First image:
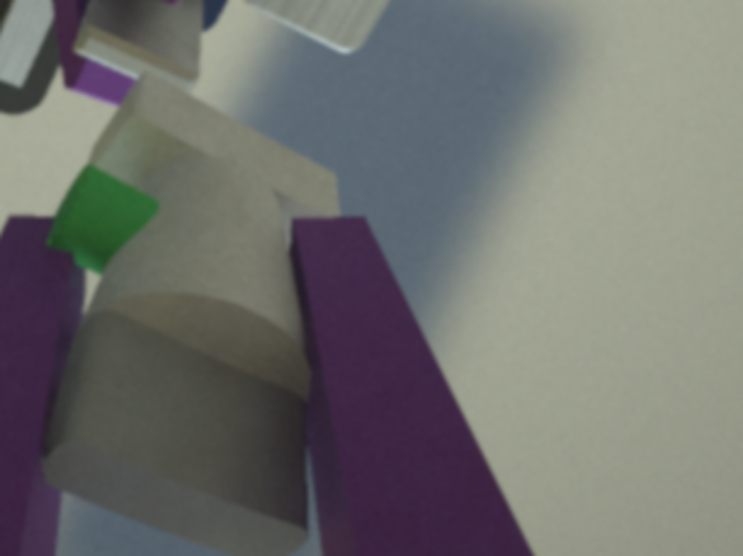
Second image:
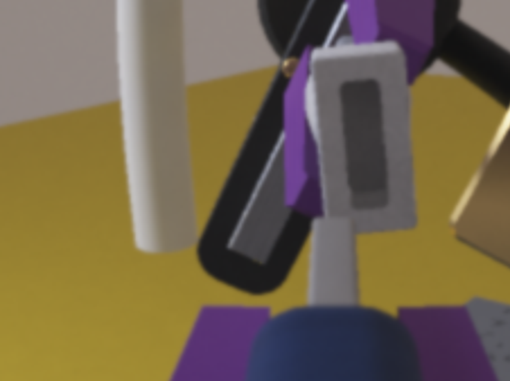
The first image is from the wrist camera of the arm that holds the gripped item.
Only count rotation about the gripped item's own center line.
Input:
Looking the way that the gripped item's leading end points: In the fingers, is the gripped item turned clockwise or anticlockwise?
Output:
Clockwise
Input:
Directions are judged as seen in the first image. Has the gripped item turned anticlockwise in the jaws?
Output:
No
